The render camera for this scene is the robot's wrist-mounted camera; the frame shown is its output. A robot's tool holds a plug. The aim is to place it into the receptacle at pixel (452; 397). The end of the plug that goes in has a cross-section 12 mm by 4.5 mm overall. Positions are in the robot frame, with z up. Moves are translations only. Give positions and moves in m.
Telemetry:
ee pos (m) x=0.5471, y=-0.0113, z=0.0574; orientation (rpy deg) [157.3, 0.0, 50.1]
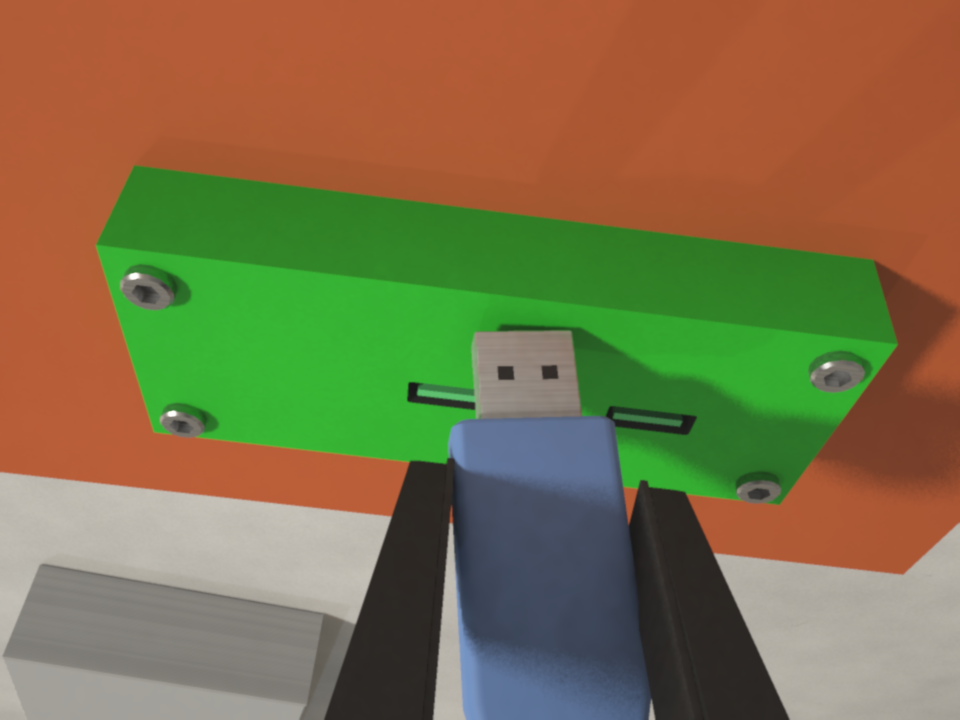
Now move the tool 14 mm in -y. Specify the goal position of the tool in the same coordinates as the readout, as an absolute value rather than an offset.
x=0.5471, y=-0.0253, z=0.0574

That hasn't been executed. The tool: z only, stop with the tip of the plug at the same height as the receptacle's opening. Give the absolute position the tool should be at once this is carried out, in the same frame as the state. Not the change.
x=0.5471, y=-0.0113, z=0.0559
